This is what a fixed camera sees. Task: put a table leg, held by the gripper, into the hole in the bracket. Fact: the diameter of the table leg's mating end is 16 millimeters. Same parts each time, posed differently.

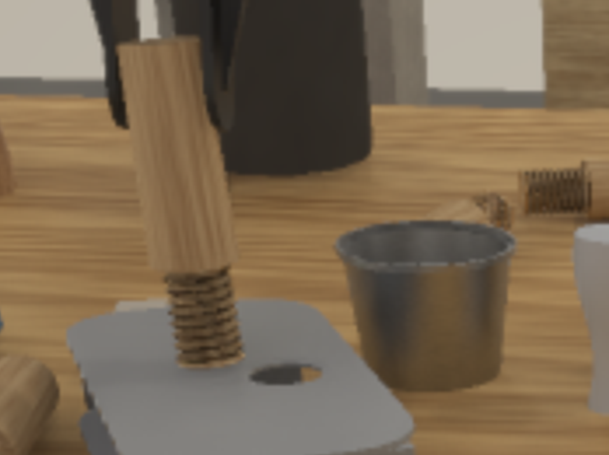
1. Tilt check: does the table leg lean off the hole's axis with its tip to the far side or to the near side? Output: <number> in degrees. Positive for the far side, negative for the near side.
-4
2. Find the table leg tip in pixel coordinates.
[211, 361]
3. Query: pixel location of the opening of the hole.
[285, 370]
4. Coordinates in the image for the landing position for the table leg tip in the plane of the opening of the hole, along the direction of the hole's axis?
[212, 369]
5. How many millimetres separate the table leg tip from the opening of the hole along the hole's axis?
2.0 mm

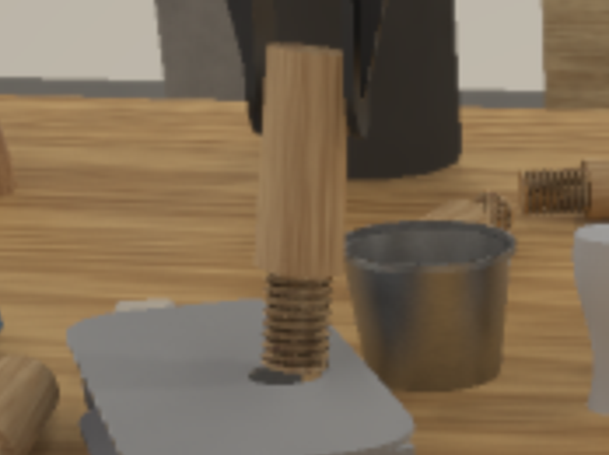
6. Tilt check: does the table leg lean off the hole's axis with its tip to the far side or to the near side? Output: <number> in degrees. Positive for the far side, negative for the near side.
-4
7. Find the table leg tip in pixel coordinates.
[295, 365]
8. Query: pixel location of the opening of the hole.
[285, 370]
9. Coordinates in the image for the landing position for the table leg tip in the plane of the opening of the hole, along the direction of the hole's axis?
[295, 370]
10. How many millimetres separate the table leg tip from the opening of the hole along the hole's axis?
1.2 mm

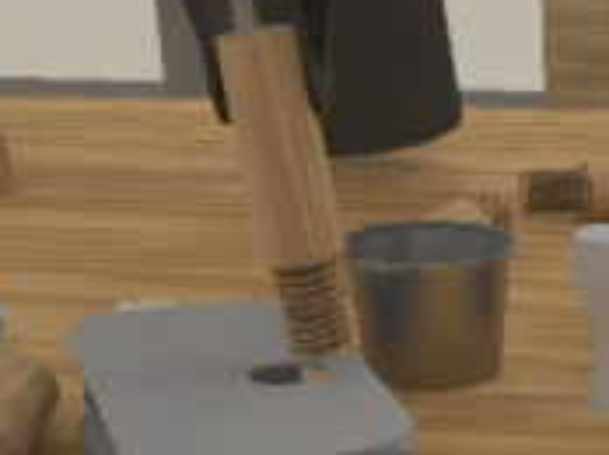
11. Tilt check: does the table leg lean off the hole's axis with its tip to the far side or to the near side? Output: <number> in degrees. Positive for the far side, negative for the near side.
0
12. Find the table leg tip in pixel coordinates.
[322, 347]
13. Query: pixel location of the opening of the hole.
[285, 370]
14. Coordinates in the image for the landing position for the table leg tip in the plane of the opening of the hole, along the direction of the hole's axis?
[324, 368]
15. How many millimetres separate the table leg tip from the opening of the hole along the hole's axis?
5.0 mm

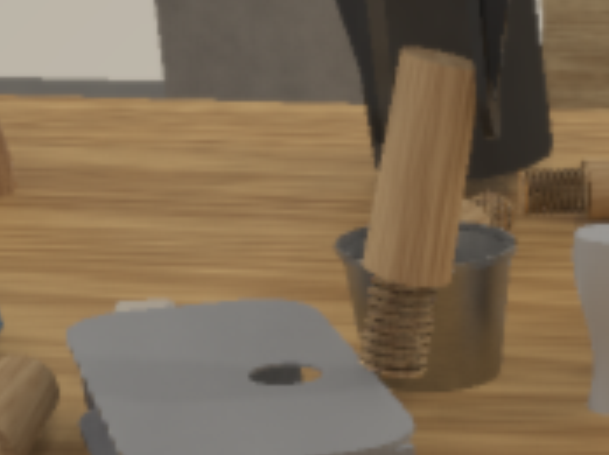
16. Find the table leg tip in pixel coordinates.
[391, 367]
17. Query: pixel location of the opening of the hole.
[285, 370]
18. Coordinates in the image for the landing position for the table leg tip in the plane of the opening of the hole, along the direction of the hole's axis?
[391, 374]
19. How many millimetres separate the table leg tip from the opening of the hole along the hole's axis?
1.7 mm

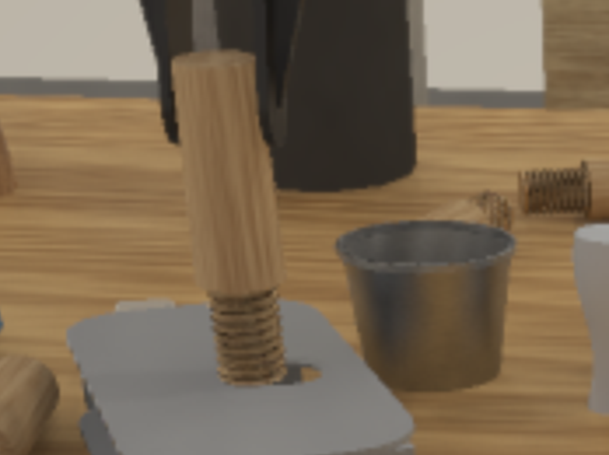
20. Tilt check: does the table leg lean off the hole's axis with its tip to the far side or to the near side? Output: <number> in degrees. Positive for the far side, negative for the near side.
2
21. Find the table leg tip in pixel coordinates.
[253, 375]
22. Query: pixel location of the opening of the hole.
[285, 370]
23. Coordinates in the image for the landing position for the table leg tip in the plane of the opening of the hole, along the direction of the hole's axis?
[253, 377]
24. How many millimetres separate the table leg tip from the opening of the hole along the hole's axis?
0.5 mm

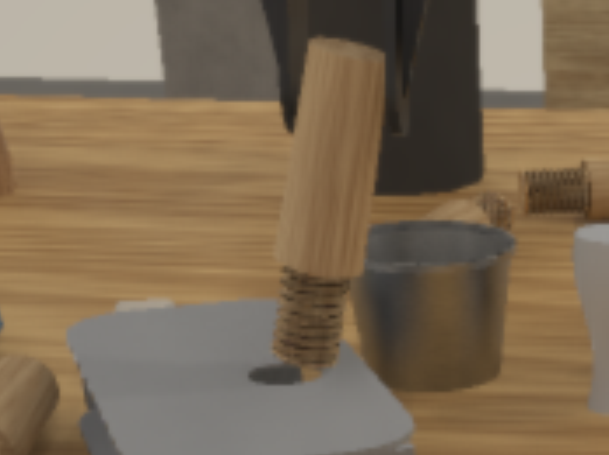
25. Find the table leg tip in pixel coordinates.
[304, 356]
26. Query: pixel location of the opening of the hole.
[285, 370]
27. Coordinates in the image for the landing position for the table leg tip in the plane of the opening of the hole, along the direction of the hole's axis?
[305, 370]
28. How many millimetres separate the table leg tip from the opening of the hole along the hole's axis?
3.2 mm

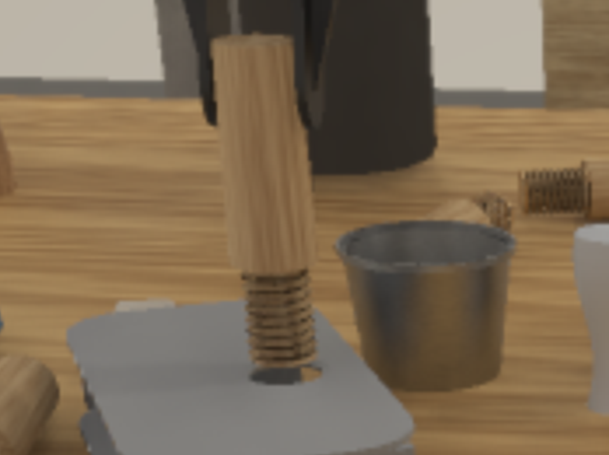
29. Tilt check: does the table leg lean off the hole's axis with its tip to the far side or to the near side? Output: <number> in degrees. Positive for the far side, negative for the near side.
0
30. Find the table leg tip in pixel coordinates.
[283, 358]
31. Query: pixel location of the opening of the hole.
[285, 370]
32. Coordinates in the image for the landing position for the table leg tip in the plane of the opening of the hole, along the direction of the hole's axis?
[285, 370]
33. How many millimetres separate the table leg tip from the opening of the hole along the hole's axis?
3.0 mm
